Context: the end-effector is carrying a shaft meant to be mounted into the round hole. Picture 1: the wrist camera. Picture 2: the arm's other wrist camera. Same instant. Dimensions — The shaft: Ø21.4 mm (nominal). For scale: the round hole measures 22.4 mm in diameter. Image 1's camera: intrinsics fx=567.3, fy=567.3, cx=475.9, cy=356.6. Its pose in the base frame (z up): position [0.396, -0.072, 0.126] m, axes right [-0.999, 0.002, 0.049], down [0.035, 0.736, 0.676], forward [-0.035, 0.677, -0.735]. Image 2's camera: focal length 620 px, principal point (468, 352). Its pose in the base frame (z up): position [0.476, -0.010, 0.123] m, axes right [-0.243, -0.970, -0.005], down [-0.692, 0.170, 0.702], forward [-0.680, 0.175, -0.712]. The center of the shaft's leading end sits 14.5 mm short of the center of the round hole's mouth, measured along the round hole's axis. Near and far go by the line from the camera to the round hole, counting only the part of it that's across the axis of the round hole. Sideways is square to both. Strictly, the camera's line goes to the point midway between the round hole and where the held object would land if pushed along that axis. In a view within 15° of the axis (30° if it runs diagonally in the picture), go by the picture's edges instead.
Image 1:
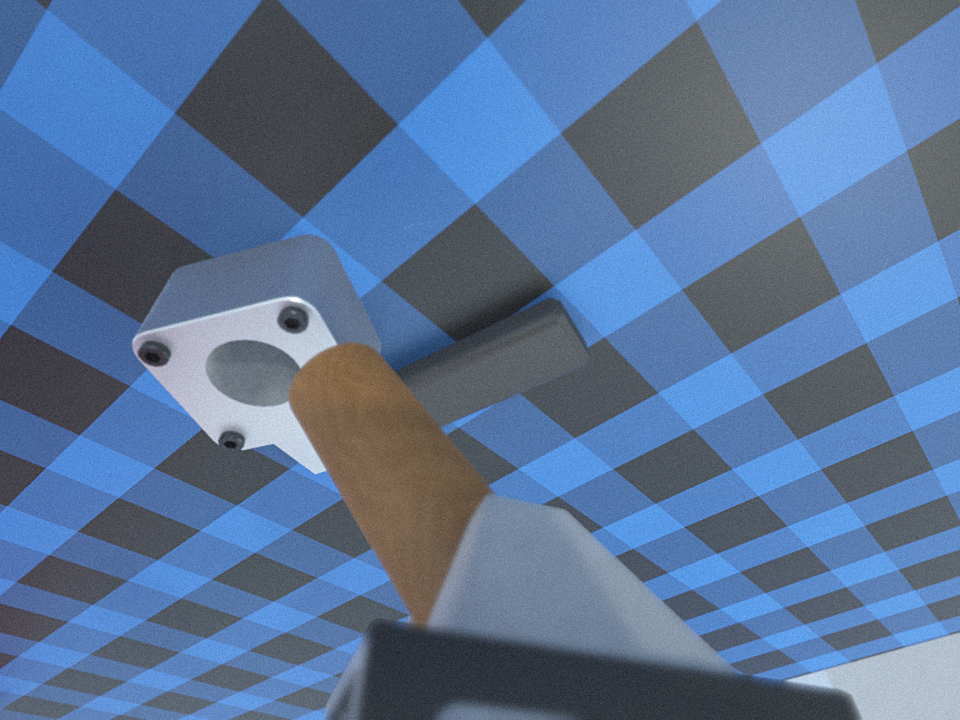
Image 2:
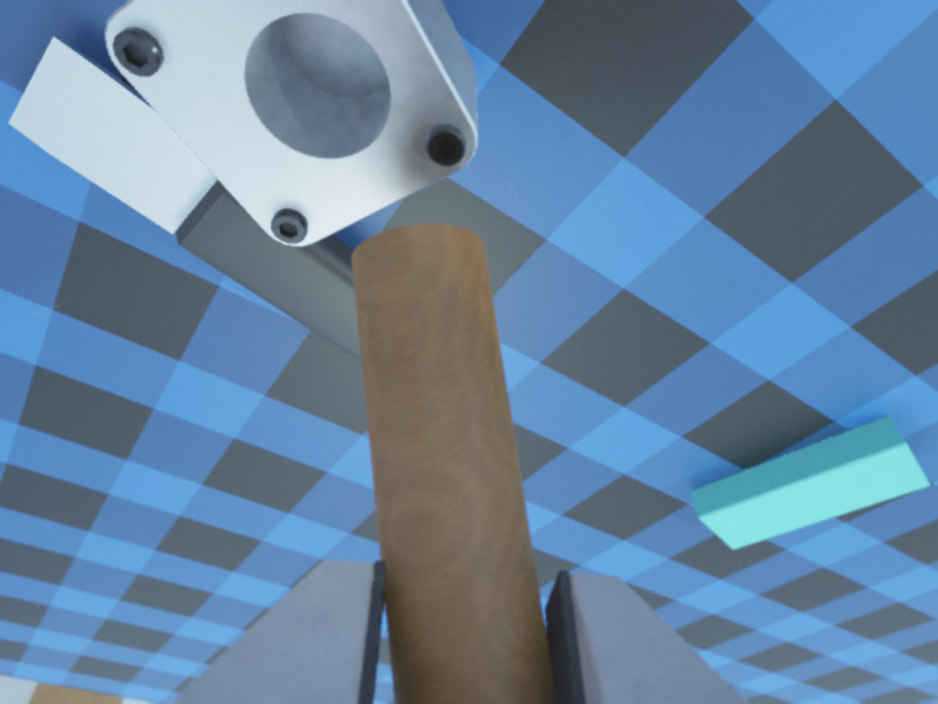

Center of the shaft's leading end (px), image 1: (339, 385)
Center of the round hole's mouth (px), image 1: (255, 375)
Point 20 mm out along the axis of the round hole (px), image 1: (232, 440)
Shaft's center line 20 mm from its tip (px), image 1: (382, 447)
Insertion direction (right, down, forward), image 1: [-0.05, -0.68, 0.73]
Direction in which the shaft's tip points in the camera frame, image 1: [-0.56, -0.55, 0.62]
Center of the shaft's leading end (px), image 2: (418, 255)
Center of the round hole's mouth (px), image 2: (318, 91)
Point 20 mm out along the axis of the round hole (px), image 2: (291, 153)
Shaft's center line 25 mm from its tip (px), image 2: (438, 407)
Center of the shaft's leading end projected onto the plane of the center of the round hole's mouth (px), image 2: (423, 207)
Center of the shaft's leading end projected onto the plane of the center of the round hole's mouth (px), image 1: (347, 340)
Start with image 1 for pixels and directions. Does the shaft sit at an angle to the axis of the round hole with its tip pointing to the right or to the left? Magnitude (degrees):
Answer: Left, 28 degrees
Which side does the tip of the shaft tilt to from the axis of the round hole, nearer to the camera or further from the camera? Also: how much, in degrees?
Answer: Further, 14 degrees
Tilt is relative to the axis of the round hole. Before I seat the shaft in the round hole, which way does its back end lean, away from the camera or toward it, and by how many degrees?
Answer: Toward the camera, by 14 degrees.
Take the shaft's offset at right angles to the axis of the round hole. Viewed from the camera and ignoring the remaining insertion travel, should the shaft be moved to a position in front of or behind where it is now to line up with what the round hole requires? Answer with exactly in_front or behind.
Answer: behind
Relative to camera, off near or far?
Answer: Near
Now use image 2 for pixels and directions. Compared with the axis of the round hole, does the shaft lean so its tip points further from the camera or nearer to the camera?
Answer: Nearer
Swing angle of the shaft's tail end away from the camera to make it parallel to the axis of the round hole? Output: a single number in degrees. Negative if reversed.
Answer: -26
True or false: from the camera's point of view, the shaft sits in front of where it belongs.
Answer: False
